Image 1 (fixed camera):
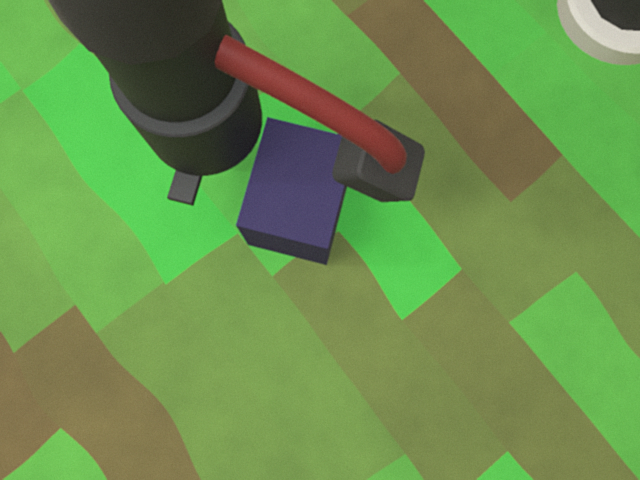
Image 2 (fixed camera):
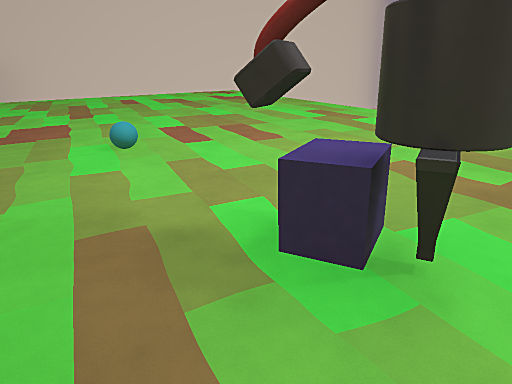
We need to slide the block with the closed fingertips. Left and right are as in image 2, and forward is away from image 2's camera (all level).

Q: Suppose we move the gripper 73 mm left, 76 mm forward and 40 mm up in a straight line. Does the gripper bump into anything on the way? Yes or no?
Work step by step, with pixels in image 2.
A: Path of the gripper's tip: (425, 255) to (288, 158)
Height above the table: 9 mm to 49 mm
After 27 mm, a finger hits the block at (386, 150).
Answer: Yes
